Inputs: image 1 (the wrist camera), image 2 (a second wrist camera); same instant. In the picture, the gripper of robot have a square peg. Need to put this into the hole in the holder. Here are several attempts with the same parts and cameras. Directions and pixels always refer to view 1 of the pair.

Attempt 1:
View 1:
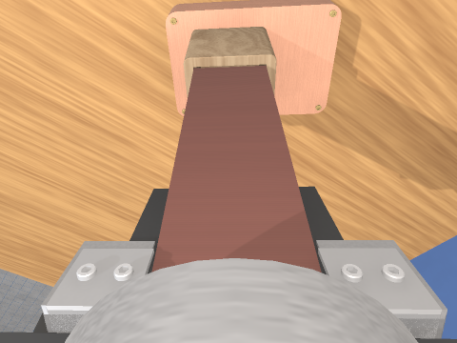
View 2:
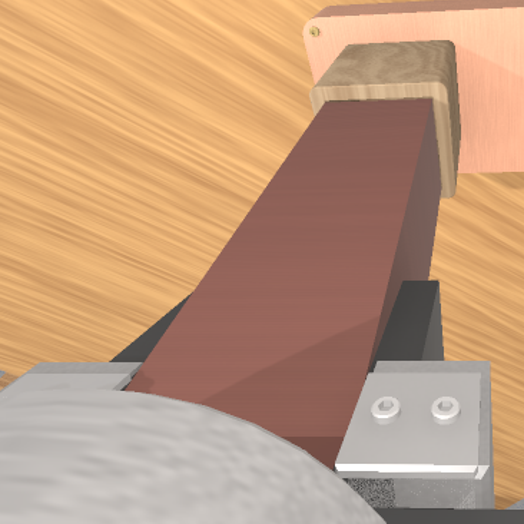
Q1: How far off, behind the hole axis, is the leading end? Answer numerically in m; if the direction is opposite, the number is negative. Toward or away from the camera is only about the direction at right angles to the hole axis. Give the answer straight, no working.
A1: 0.0000
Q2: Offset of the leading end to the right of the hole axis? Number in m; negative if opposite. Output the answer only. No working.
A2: 0.0000

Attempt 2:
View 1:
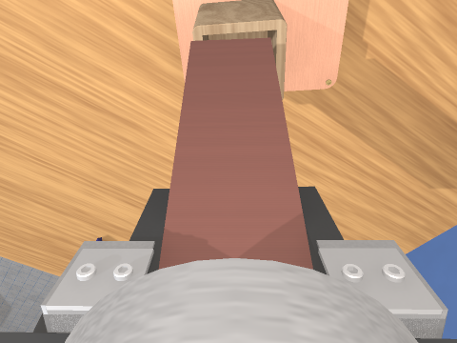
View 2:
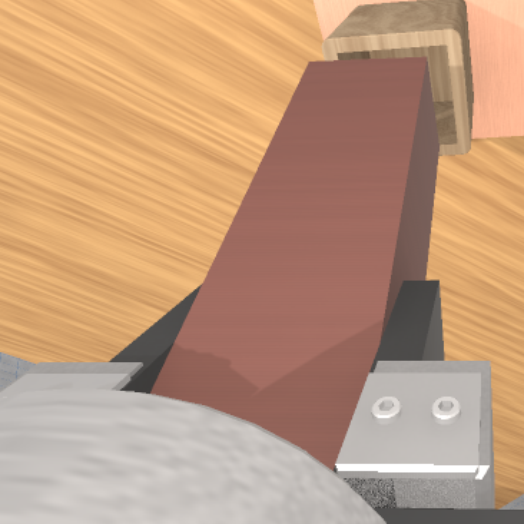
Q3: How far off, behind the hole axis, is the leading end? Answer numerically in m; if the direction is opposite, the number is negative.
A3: -0.0028
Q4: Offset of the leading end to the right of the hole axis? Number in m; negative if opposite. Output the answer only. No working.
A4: -0.0050

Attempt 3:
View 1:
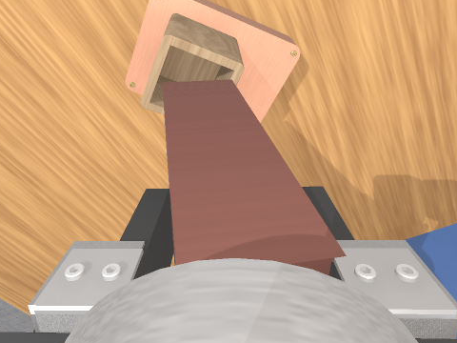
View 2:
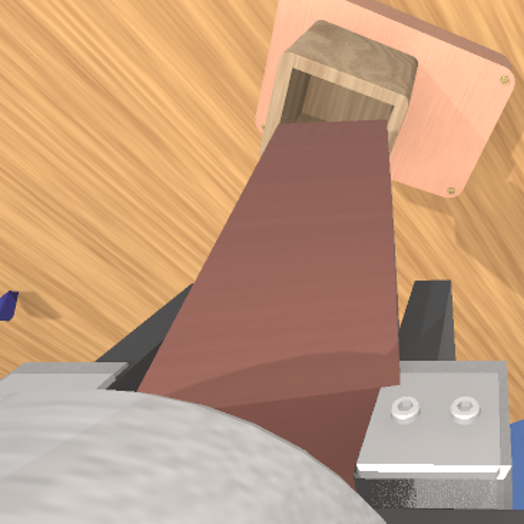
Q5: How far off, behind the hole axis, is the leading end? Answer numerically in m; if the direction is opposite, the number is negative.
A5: 0.0092
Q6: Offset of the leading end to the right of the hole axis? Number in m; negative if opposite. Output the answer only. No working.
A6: 0.0050

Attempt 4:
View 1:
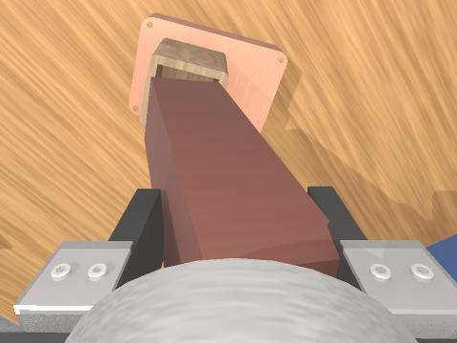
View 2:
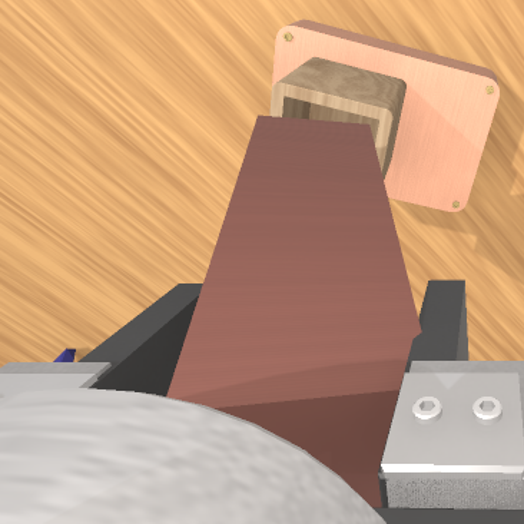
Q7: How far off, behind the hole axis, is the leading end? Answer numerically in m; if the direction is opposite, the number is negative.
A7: -0.0032
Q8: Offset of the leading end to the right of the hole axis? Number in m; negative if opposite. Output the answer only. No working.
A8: 0.0010

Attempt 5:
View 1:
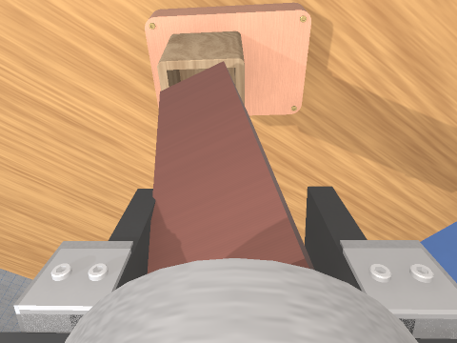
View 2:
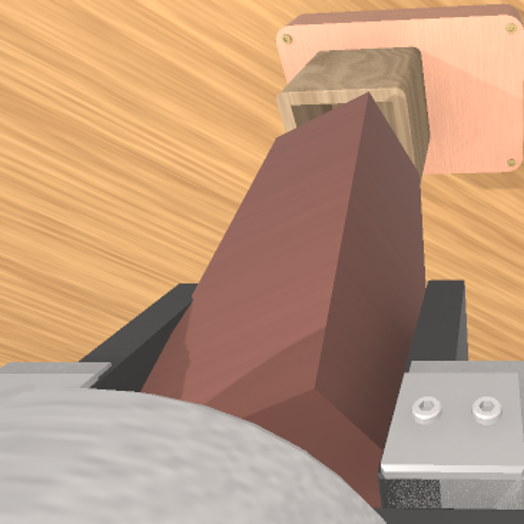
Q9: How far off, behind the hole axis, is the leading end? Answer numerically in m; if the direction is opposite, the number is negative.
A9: -0.0021
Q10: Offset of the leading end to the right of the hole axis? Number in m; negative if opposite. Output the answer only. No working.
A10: 0.0022
